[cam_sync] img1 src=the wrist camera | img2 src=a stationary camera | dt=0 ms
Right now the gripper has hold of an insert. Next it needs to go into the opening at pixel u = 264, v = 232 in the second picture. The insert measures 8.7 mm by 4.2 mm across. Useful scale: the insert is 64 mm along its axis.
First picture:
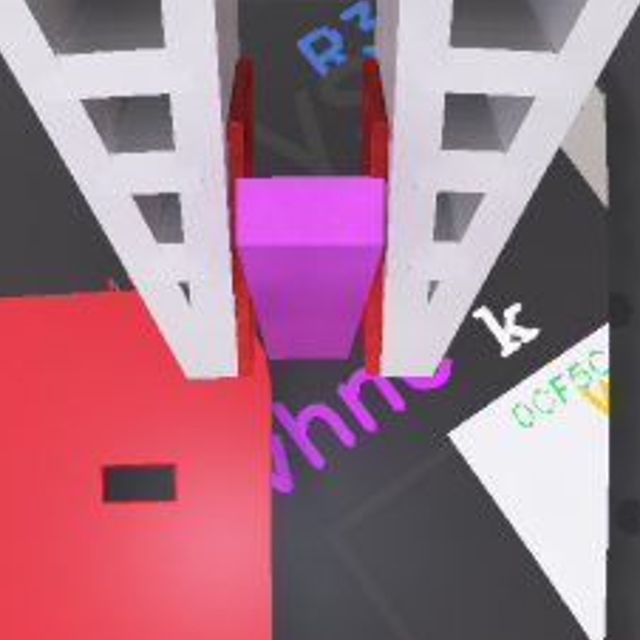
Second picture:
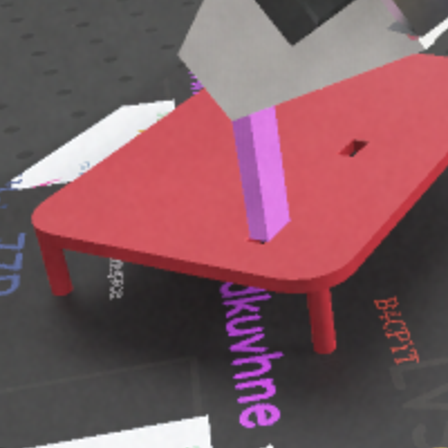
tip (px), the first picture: (307, 340)
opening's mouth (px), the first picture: (138, 483)
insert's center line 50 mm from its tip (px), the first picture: (309, 255)
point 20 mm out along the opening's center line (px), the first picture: (113, 483)
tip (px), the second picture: (270, 229)
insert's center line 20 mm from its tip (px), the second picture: (257, 140)
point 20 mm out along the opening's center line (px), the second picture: (252, 153)
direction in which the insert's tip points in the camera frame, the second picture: [0.04, 0.84, 0.54]
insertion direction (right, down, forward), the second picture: [0.04, 0.85, 0.53]
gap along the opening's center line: 15.3 mm
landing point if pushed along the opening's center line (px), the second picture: (279, 292)
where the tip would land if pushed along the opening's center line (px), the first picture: (308, 355)
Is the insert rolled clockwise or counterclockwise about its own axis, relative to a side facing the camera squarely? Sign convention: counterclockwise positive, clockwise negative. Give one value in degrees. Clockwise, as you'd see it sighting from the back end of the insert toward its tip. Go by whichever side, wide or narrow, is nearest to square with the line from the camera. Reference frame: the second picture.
-33.8
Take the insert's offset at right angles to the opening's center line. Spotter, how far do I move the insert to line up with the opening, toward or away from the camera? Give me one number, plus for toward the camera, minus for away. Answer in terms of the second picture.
-26.3 mm
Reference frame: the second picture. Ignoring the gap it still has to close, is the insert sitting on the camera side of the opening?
Yes
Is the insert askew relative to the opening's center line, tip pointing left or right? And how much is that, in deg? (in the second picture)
0.0°
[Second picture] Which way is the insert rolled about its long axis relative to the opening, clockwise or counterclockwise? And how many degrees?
counterclockwise, 0.1°
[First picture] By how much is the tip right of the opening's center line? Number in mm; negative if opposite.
21.0
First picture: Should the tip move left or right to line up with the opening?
left
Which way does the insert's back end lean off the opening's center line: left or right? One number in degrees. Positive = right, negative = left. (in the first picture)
0.2
